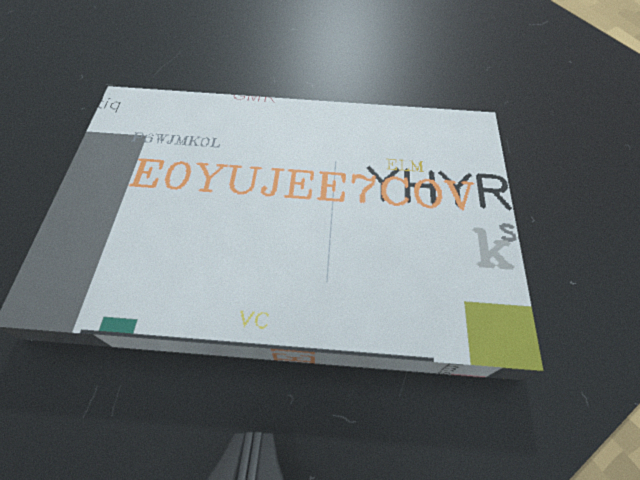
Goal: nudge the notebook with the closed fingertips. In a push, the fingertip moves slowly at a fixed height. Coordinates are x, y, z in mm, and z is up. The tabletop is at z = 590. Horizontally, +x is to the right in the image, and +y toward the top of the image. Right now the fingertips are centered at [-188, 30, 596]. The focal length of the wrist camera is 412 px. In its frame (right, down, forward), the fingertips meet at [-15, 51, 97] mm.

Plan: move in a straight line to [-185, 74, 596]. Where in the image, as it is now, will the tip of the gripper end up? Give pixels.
[280, 283]

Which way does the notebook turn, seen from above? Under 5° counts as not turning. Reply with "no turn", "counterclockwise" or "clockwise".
no turn
